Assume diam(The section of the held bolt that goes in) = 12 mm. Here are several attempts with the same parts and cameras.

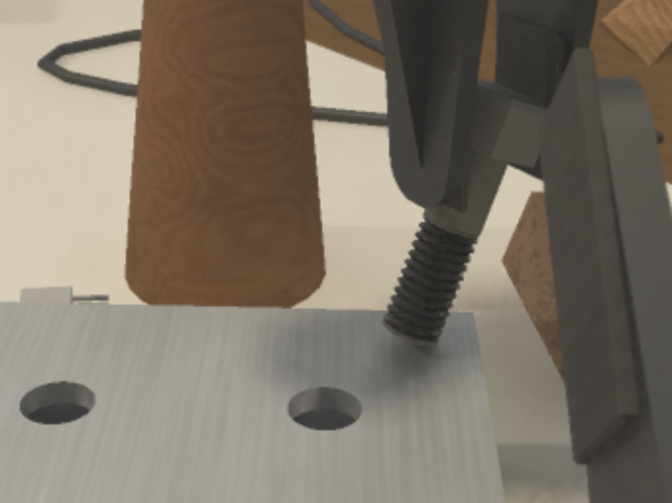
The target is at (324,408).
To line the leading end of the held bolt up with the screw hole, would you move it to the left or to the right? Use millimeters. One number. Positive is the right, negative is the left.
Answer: -15.1

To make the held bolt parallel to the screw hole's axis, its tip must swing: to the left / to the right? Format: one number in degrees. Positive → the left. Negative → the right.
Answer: -18

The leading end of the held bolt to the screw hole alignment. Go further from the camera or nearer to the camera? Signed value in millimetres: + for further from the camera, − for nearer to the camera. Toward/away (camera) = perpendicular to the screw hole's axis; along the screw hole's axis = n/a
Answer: -22.8

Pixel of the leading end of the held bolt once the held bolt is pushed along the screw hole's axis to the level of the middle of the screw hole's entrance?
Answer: (408,343)

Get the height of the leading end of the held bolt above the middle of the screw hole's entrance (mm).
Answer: 2.3

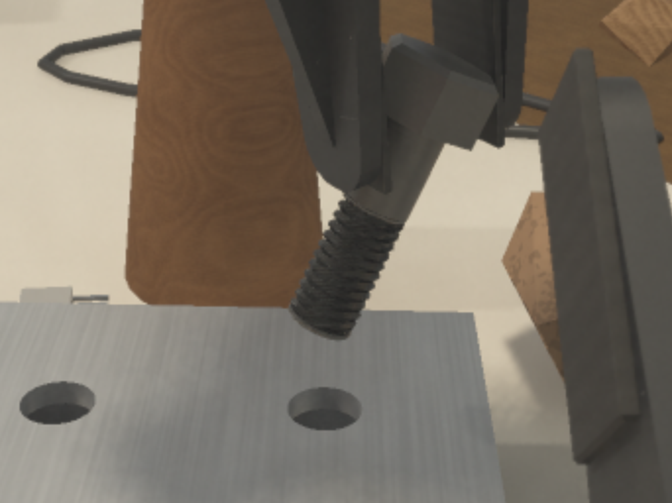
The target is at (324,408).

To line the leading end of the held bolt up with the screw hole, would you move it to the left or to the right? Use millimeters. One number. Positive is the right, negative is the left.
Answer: 1.4

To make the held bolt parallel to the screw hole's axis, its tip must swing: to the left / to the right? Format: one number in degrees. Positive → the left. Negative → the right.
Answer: -23

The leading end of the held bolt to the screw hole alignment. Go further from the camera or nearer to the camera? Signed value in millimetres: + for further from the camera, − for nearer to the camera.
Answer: 4.1

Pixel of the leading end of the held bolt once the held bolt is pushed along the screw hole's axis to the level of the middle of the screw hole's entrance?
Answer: (316,421)

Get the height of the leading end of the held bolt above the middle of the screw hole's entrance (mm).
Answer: 19.8

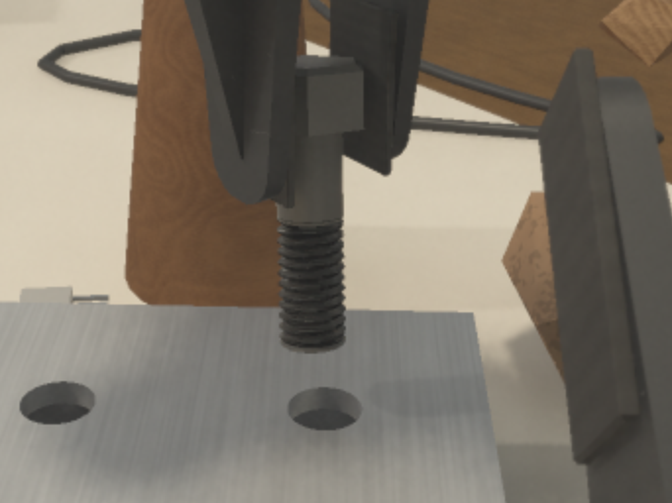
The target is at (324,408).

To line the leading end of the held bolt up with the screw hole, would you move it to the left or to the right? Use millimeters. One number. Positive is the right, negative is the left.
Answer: 2.3

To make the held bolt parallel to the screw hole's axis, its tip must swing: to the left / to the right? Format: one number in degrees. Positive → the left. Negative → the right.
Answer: 2

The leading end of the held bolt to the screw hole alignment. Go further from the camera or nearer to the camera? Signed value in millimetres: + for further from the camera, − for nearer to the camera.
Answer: -3.3

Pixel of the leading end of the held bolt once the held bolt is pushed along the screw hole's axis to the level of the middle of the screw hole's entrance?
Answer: (312,397)

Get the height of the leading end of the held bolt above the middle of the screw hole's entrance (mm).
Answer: 11.3
